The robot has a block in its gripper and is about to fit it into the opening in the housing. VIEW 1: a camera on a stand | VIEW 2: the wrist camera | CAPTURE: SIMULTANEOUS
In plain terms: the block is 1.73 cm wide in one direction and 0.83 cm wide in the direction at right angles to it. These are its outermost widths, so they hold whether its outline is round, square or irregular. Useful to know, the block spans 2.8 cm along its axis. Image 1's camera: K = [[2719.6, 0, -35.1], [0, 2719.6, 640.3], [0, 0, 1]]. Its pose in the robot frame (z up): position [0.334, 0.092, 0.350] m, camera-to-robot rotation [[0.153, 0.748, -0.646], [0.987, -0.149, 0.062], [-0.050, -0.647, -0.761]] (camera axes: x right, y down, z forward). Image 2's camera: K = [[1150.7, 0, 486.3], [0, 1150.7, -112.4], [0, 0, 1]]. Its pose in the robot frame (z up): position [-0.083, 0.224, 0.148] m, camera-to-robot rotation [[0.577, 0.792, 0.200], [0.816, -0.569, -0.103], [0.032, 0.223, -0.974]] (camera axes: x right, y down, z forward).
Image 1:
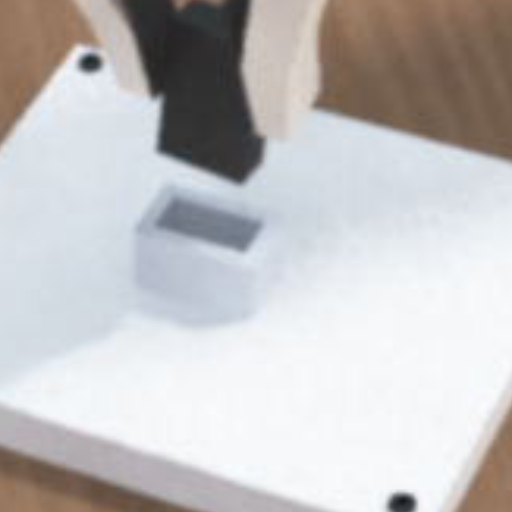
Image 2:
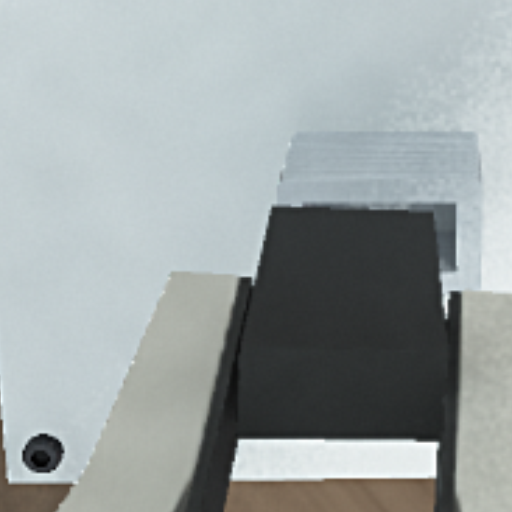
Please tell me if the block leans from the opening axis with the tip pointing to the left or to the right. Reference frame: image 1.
Left
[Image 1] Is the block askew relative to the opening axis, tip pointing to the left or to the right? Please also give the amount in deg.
5.0 degrees left
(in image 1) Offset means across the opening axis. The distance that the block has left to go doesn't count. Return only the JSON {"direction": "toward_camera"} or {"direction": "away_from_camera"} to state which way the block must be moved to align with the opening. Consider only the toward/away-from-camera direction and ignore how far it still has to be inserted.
{"direction": "toward_camera"}
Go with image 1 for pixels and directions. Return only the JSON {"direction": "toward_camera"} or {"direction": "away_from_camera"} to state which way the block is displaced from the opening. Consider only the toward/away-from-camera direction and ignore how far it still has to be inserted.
{"direction": "away_from_camera"}
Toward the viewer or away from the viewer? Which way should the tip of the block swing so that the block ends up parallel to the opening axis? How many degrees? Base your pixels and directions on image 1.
3.1 degrees away
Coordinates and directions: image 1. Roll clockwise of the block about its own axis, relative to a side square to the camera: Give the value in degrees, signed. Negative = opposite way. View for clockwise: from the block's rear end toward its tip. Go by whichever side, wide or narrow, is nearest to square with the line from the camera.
+23.2
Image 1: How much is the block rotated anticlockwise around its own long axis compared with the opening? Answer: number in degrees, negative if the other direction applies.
-4.1
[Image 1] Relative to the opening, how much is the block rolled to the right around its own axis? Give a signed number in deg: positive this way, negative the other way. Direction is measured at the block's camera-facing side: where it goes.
-4.1
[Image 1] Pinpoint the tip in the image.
(209, 157)
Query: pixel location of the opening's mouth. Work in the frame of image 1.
(209, 224)
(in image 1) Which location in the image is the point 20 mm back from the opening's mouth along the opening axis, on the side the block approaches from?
(211, 136)
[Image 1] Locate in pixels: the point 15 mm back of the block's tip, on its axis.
(218, 87)
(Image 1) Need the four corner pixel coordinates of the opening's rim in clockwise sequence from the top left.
(173, 195), (265, 222), (245, 253), (152, 226)
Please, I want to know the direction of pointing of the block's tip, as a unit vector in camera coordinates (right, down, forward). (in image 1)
[-0.04, 0.68, 0.73]
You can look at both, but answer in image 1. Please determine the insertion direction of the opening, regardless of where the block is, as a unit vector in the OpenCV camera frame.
[0.05, 0.65, 0.76]
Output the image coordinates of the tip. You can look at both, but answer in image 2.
(350, 244)
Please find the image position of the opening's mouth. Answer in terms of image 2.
(380, 238)
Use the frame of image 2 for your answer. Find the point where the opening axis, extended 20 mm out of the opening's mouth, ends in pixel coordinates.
(368, 340)
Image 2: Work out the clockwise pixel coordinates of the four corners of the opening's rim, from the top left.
(302, 203), (457, 202), (456, 272), (304, 273)
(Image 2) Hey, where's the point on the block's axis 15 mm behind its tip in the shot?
(346, 315)
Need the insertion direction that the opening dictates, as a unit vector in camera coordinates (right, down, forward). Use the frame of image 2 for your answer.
[-0.03, -0.22, 0.97]
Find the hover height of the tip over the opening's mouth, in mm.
10.5
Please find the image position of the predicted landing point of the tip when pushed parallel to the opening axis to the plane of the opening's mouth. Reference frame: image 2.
(358, 197)
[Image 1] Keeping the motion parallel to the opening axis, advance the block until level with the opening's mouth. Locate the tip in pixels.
(208, 203)
